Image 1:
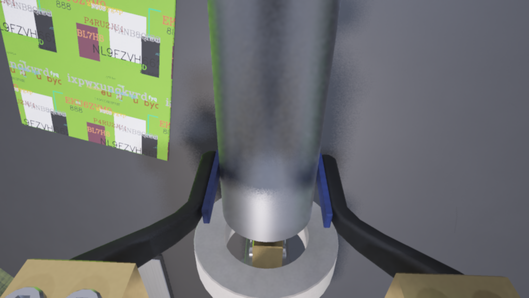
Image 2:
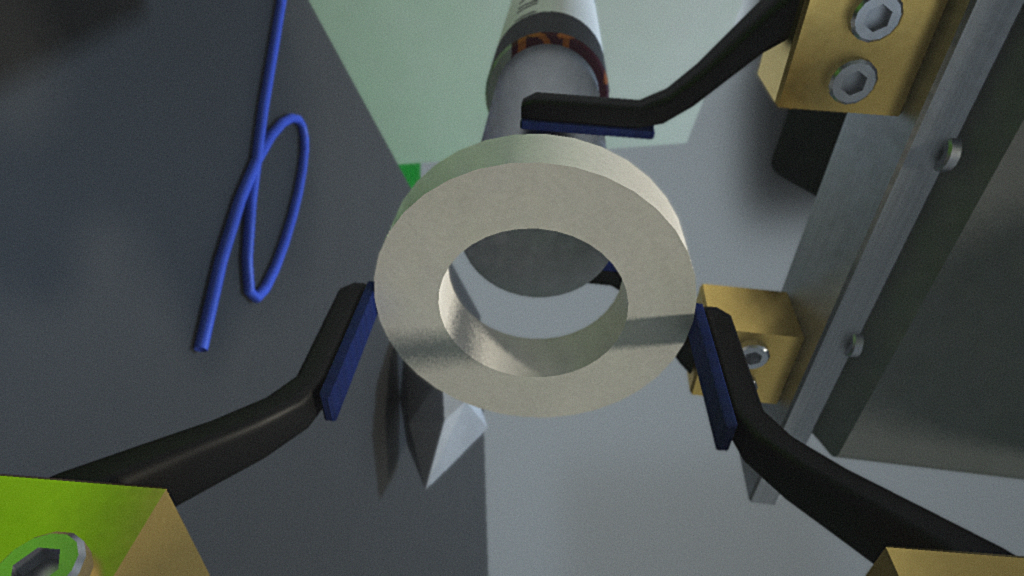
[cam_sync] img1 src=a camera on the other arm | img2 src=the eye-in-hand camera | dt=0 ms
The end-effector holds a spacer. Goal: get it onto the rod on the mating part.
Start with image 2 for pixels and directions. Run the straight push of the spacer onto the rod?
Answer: Yes. It's lined up and straight, so guide it straight on.
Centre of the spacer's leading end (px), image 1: (266, 232)
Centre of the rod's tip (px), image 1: (267, 206)
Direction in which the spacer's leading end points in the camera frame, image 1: [0.02, -0.83, -0.55]
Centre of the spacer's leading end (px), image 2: (534, 273)
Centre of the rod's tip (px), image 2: (537, 235)
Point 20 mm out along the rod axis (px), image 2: (531, 318)
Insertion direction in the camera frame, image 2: [0.07, -0.60, 0.80]
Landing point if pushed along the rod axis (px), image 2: (537, 235)
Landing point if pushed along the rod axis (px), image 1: (267, 206)
